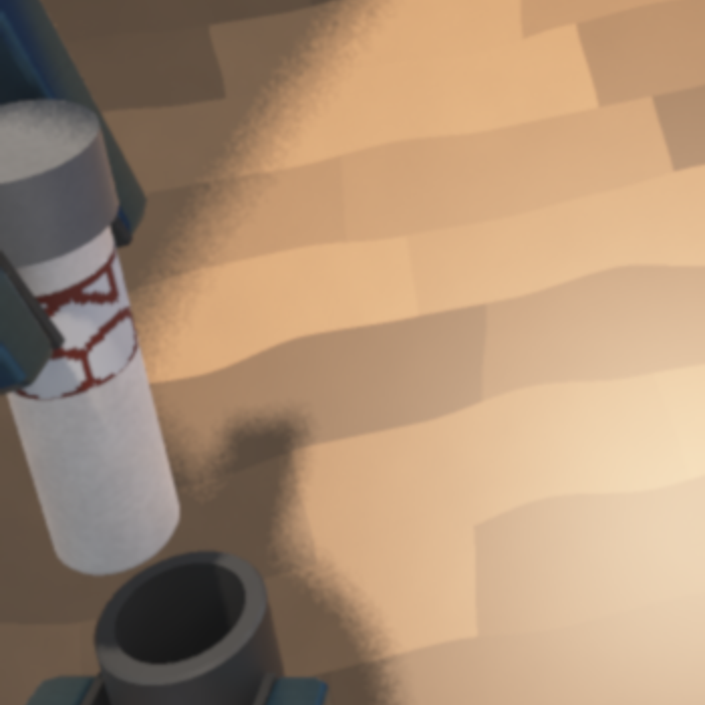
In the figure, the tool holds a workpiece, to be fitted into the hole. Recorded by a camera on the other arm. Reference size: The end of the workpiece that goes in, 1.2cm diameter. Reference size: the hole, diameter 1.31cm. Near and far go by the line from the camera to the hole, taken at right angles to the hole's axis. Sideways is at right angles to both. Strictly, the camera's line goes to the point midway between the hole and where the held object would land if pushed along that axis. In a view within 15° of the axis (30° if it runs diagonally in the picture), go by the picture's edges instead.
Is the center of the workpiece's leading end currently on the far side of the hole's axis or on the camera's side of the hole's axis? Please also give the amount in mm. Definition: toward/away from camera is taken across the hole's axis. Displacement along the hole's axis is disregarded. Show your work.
Tip at (119,533), hole at (180,611)
Gap along the axis ≈ 10.0 mm
Pushed straight in, it lands at (139,602)
Its miss has a component of 23.8 px away from the camera
Scale that way ≈ 6.92 px/mm
Offset = 23.8 / 6.92 = 3.4 mm
=> 3.4 mm to the far side

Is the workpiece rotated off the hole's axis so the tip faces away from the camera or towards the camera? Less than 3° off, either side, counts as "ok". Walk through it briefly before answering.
Tip at (119,533)
30 mm back along its center line: (54,295)
If it were straight, that would be at (54,295)
The difference has a component of 0.0 px away from the camera
At about 5.93 px/mm, that's 0.0 / 5.93 = 0.0 mm
Its back end leans asin(0.0 / 30) = 0° that way
=> ok

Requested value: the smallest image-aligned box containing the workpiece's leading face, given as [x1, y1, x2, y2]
[63, 494, 175, 574]

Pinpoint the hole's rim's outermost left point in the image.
(115,637)

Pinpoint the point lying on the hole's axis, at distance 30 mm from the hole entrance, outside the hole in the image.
(123,388)
